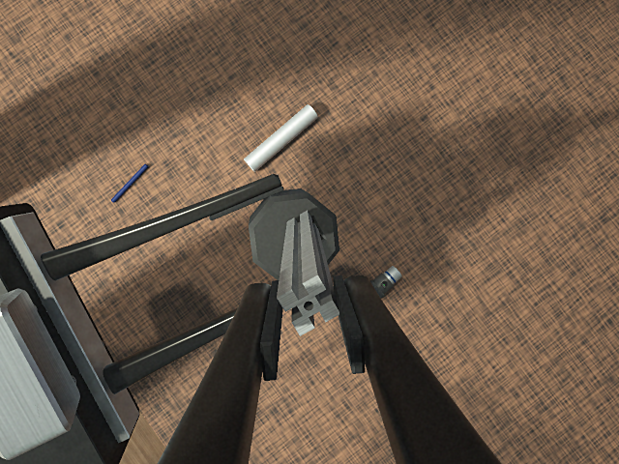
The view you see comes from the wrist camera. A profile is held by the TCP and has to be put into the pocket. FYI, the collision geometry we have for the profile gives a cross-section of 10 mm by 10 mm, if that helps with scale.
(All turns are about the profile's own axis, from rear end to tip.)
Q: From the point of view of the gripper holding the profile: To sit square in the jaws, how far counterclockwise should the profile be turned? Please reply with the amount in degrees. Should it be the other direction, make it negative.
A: -25
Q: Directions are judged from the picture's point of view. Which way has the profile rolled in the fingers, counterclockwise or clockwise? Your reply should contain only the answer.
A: counterclockwise
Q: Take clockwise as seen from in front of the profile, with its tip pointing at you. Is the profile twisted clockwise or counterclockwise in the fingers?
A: clockwise
